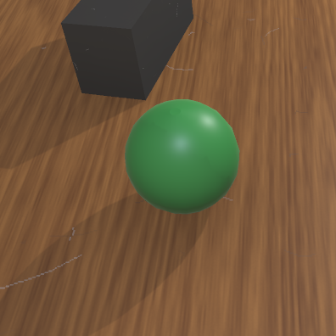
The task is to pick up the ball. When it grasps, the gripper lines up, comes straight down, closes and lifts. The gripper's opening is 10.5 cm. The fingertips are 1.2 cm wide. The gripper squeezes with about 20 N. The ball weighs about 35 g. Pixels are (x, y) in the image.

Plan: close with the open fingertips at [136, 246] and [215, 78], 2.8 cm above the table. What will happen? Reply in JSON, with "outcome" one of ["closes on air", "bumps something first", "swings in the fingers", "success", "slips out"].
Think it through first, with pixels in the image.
Way in: clear.
The fingers overlap it by 2.0 cm from their tips.
Width at the pads: 4.6 cm
Once gripped, the pads press on it about 10° from head-on.
Weight: about 35 g
Center of mass: [182, 157], 0.1 cm horizontally from the middle of where it's gripped
The pads can hold that.
Answer: {"outcome": "success"}
